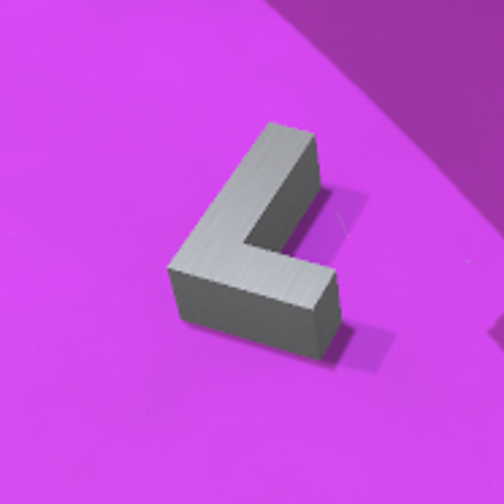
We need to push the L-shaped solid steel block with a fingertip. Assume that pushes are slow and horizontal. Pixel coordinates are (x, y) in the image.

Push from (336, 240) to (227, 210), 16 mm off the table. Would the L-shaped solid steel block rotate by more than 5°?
Yes.
